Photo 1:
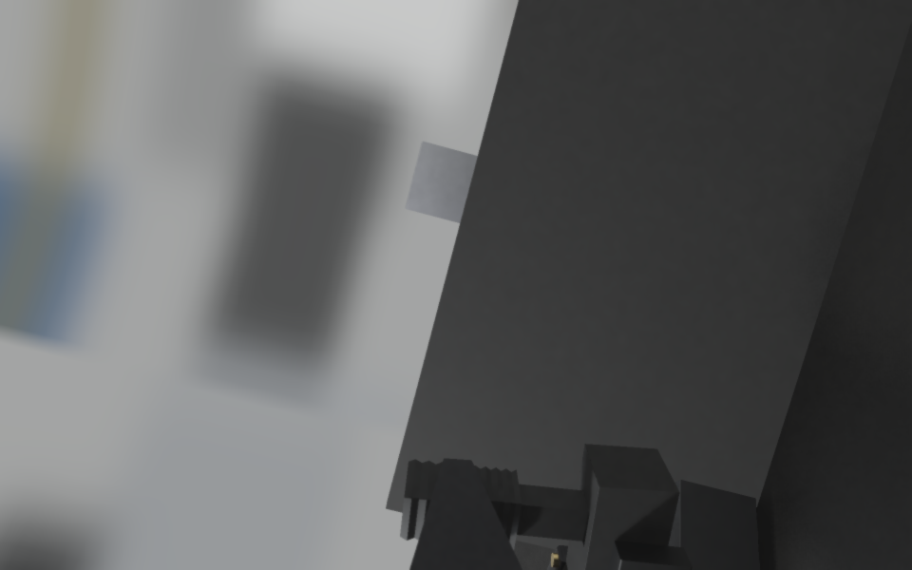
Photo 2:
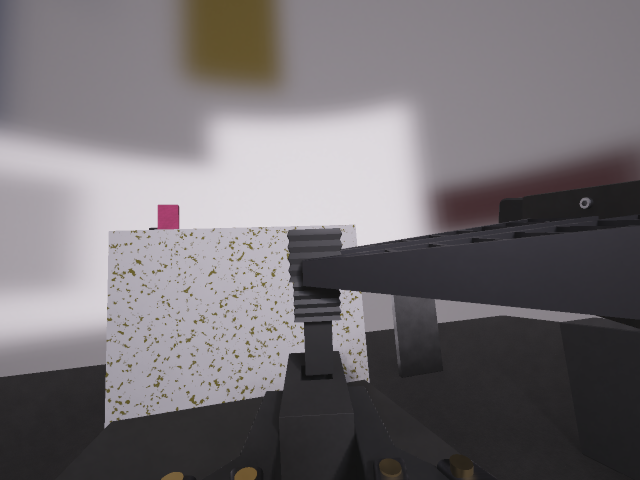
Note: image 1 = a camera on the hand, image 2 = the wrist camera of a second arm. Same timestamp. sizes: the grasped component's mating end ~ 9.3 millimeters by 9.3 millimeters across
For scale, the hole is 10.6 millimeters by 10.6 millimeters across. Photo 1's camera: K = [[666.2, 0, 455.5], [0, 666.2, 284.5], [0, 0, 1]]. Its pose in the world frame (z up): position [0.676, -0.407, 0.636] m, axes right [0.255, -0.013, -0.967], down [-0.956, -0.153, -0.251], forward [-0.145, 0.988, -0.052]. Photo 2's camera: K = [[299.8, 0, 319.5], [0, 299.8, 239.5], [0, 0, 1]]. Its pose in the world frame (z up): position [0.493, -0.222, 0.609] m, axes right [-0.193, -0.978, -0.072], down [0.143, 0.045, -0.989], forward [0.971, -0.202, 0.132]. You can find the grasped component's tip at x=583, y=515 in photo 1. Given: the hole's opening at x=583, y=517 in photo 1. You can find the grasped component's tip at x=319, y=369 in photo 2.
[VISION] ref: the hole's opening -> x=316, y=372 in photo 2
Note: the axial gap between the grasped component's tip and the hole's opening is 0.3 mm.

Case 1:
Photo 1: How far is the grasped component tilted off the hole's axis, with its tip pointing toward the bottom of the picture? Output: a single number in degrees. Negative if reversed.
2
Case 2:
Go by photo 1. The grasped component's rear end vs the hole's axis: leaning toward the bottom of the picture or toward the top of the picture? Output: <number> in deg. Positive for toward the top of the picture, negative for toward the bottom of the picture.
2
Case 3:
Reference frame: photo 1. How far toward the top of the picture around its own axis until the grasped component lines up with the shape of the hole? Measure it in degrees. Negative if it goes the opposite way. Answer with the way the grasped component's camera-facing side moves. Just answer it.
-1
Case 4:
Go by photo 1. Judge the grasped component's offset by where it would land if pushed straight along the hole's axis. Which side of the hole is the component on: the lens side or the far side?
the lens side
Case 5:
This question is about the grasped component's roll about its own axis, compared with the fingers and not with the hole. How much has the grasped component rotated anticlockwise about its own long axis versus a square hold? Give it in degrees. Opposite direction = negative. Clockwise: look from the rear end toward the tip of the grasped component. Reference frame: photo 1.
0
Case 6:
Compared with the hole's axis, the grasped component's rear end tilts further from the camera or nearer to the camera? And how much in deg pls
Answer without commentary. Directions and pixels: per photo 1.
1 deg nearer
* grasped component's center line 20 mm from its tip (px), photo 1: x=509, y=508
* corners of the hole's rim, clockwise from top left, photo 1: x=582, y=489, x=589, y=513, x=583, y=547, x=577, y=521
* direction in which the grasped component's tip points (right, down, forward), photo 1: [0.99, 0.11, 0.04]
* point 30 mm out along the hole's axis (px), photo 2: x=313, y=284
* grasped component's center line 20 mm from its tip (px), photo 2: x=316, y=311
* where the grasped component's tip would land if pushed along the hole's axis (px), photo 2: x=319, y=369
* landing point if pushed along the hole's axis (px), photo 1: x=584, y=515
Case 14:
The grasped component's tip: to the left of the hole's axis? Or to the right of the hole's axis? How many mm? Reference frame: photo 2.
1.0 mm right
